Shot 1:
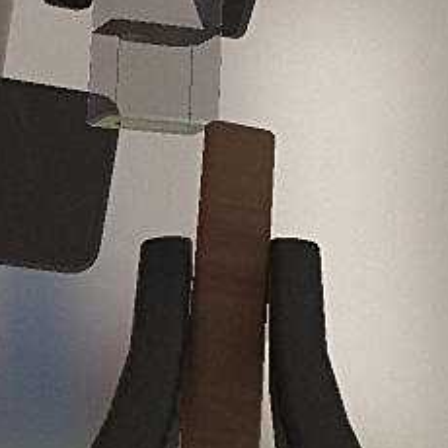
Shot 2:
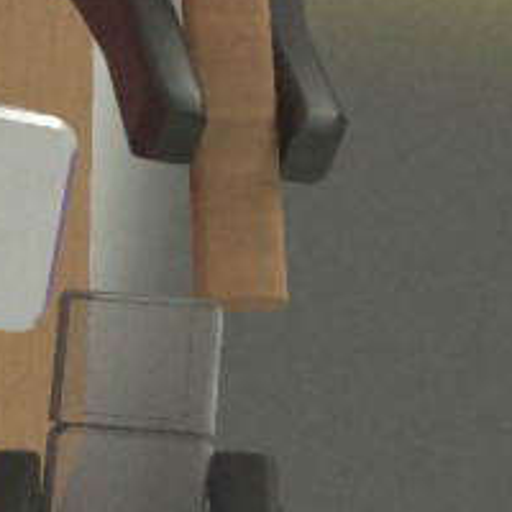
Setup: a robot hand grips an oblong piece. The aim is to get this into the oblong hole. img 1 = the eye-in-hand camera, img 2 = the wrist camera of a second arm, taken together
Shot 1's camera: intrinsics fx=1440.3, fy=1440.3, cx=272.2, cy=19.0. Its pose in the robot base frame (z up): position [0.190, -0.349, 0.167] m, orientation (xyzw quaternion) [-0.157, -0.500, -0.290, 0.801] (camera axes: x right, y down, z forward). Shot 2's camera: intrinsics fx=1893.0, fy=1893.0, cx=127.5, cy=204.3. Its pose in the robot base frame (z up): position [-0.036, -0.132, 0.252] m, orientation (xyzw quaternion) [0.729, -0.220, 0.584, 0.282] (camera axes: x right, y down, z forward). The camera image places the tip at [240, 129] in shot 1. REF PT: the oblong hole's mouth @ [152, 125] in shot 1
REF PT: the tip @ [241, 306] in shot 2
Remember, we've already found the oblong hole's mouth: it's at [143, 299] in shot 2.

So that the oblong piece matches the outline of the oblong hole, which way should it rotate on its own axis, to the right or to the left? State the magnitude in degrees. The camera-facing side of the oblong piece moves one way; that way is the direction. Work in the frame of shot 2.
5 degrees left

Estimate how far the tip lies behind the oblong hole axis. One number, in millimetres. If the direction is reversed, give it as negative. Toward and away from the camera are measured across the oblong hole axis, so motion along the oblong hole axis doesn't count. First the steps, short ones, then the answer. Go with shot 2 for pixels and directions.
Shot 2: tip at [241, 306], oblong hole at [143, 299]
Shot 1: tip at [240, 129], oblong hole at [152, 125]
Let g be the gap along the axis, d the offset away from shot 2's camera, and s the offset to the right in shot 2
s ≈ 8.5 mm
In shot 2 it looks 0.1 mm out along the axis: 0.99 g - 0.11 d = 0.1
In shot 1 it looks 9.9 mm across the axis (right is positive): 0.27 d + 0.96 s = 9.9
Solving: g = 0.8 mm, d = 6.4 mm
Final answer: 6.4

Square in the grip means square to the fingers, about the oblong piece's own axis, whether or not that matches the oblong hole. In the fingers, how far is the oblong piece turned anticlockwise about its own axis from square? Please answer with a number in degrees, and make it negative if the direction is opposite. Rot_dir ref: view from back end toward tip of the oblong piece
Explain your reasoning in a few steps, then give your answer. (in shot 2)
Across its tip, its midline runs from [195, 308] to [287, 305]
Square in the fingers, that would run from [198, 303] to [284, 310]
So it's rolled about 18° clockwise
Final answer: -18

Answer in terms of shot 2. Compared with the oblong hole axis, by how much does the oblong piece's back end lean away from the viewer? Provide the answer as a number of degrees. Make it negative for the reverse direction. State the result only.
14
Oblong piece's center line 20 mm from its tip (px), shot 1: [229, 301]
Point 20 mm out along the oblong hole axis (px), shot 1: [145, 303]
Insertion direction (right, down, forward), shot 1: [0.02, -0.97, 0.25]
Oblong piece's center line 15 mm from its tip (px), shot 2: [233, 151]
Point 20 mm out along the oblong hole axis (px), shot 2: [162, 70]
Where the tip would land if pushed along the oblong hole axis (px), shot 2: [241, 315]
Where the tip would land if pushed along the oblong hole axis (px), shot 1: [240, 123]
